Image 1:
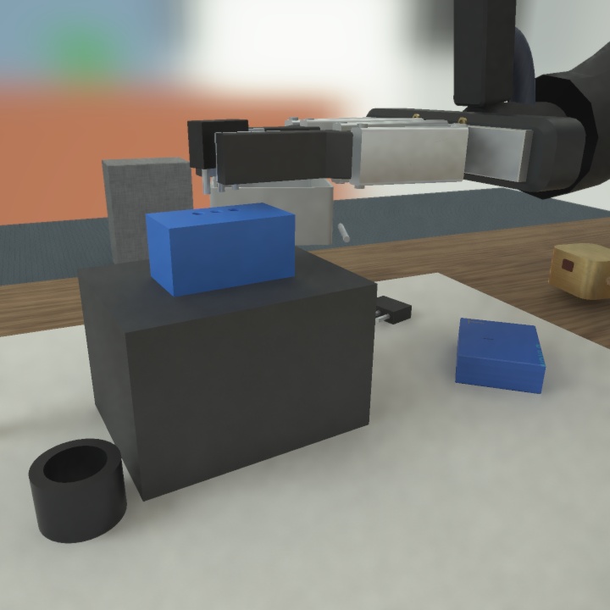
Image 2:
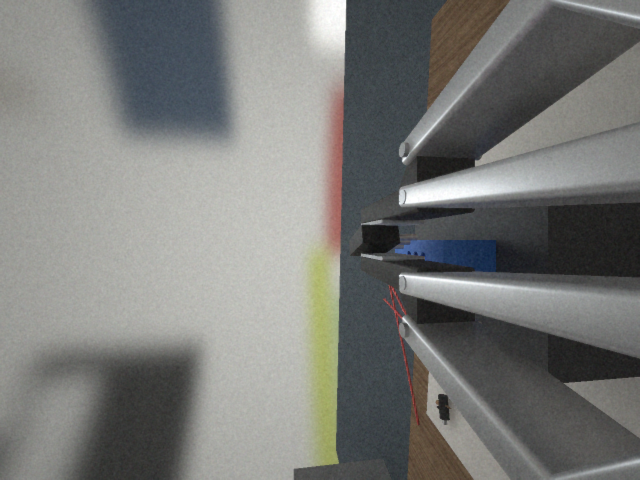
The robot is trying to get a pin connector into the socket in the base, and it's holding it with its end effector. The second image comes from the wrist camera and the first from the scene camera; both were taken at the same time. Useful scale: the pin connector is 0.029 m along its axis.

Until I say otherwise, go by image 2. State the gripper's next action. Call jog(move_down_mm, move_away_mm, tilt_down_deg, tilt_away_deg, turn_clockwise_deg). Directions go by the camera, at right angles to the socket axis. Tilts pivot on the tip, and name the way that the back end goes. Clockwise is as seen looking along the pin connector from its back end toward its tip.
jog(7.6, 6.1, 1, 0, 18)
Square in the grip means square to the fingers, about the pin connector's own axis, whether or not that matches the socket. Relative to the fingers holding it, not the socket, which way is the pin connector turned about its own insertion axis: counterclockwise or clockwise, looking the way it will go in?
Counterclockwise
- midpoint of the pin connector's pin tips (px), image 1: [221, 191]
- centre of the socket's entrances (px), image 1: [216, 211]
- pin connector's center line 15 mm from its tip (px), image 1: [220, 155]
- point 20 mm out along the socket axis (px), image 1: [214, 162]
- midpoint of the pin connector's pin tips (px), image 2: [409, 242]
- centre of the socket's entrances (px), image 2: [415, 256]
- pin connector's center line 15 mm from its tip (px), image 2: [381, 241]
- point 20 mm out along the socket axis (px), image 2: [380, 256]
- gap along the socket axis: 7 mm
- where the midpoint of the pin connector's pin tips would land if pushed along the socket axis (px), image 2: [420, 242]
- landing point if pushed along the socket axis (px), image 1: [222, 206]
